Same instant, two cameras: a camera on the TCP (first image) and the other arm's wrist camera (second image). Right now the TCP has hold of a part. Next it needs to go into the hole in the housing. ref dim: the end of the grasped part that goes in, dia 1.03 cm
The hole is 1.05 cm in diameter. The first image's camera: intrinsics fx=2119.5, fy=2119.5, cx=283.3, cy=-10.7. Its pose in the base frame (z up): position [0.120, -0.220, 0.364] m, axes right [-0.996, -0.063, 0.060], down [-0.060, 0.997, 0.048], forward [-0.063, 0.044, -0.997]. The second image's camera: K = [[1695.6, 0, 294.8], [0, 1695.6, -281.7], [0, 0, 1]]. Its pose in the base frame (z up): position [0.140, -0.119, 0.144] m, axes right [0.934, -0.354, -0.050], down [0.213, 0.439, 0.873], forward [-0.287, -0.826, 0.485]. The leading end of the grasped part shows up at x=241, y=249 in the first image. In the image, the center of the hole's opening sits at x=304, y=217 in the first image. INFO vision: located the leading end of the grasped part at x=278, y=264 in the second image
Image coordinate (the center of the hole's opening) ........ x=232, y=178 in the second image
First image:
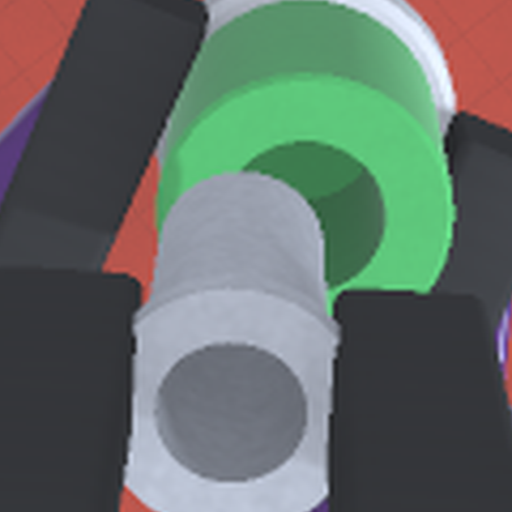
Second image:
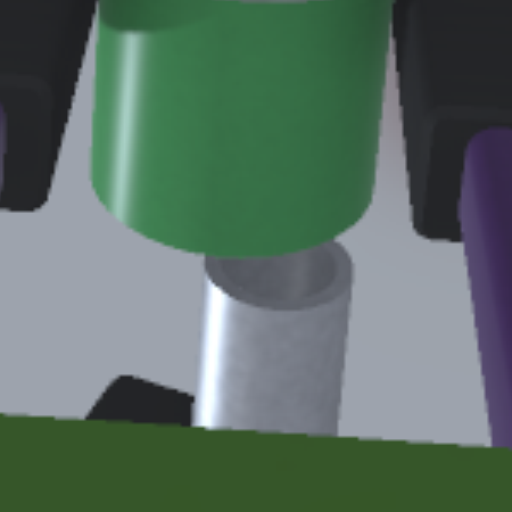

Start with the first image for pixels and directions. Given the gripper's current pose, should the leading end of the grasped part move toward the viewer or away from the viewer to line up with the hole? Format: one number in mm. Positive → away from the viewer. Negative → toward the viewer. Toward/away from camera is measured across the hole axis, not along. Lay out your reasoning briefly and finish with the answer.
The first image: tip at x=241, y=249, hole at x=304, y=217
The second image: tip at x=278, y=264, hole at x=232, y=178
Let g be the gap along the axis, d the offset away from the first image's camera, and s the offset to the right in the first image
s ≈ -4.0 mm
In the first image it looks 1.9 mm out along the axis: 0.36 g + 0.93 d + 0.04 s = 1.9
In the second image it looks 5.4 mm out along the axis: 0.85 g + 0.48 d - 0.19 s = 5.4
Solving: g = 5.4 mm, d = 0.1 mm
So: -0.1
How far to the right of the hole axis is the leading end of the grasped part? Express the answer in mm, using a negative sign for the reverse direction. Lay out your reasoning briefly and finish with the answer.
Tip at x=241, y=249, hole at x=304, y=217
Gap along the axis ≈ 5.4 mm
Pushed straight in, it lands at x=243, y=218
Its miss has a component of 60.9 px to the left
Scale that way ≈ 15.43 px/mm
Offset = 60.9 / 15.43 = 3.9 mm
So: -3.9
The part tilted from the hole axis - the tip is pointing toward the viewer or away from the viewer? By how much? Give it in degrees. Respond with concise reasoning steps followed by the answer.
If it were straight, the part would be seen about 22° from end-on
It's seen about 22° from end-on
Its back end leans 22 - 22 = 0°
So: 0°
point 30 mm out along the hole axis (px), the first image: x=306, y=430
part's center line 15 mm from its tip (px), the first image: x=235, y=350
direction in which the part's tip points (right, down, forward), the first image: [0.00, -0.26, 0.97]
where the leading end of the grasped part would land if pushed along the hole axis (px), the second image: x=284, y=195
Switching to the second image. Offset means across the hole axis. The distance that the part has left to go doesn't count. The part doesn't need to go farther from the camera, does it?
Yes, it does.
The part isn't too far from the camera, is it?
No, it isn't.
